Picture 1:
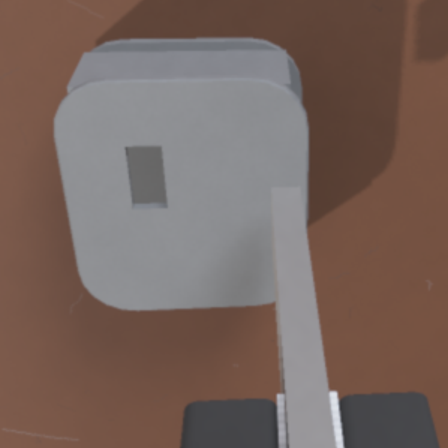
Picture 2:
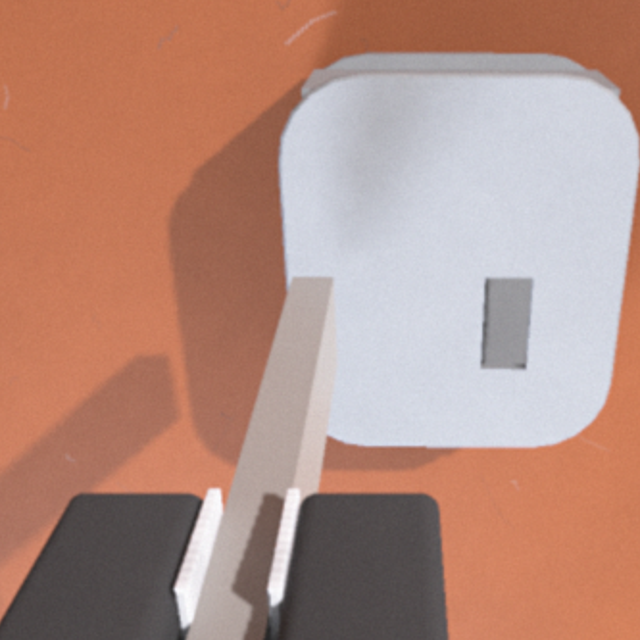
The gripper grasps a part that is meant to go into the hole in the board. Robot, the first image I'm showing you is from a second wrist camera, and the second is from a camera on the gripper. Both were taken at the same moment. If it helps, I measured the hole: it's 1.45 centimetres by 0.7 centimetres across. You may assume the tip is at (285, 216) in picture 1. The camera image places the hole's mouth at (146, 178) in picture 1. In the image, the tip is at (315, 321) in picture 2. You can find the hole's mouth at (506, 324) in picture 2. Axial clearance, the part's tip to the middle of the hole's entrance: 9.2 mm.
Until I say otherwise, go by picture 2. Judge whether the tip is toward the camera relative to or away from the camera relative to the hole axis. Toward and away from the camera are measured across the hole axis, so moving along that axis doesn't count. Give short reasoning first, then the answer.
Picture 2: tip at (315, 321), hole at (506, 324)
Picture 1: tip at (285, 216), hole at (146, 178)
Let g be the gap along the axis, d the offset away from picture 2's camera, and s the offset to the right in picture 2
s ≈ -27.2 mm
In picture 2 it looks -6.6 mm out along the axis: 0.39 g + 0.89 d + 0.23 s = -6.6
In picture 1 it looks 2.0 mm out along the axis: 0.52 g - 0.82 d + 0.24 s = 2.0
Solving: g = 9.3 mm, d = -4.5 mm
Final answer: Toward

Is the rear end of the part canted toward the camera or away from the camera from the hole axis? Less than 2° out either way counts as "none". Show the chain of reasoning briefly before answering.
If it were straight, the part would be seen about 23° from end-on
It's seen about 26° from end-on
Its rear end leans 26 - 23 = 3° away from the camera, so its tip points toward the camera
Final answer: Away

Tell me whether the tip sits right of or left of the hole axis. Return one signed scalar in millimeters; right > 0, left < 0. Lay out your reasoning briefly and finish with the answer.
Tip at (315, 321), hole at (506, 324)
Gap along the axis ≈ 9.2 mm
Pushed straight in, it lands at (321, 297)
Its miss has a component of 184.9 px left
Scale that way ≈ 6.8 px/mm
Offset = 184.9 / 6.8 = 27.2 mm
Final answer: -27.2

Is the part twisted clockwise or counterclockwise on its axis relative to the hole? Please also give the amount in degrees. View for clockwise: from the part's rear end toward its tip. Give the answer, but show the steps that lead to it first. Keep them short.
Across its tip, its midline runs from (295, 321) to (335, 321)
Matched to the hole, that would run from (295, 321) to (335, 321)
So it's rolled about 0°
Final answer: 0°

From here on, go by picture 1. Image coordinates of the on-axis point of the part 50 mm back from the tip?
(304, 406)

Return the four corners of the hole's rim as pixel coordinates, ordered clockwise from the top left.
(125, 146), (161, 145), (167, 208), (133, 209)

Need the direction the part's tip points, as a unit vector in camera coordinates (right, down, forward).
[-0.09, -0.46, 0.88]

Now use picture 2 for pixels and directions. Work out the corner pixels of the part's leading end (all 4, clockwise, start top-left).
(292, 276), (333, 277), (337, 364), (298, 363)

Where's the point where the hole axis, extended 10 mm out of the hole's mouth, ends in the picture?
(512, 352)

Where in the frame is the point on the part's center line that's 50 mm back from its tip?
(265, 553)

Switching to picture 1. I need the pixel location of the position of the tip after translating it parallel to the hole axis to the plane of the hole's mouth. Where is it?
(283, 191)

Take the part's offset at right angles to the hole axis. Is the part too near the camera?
No

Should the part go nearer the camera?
Yes
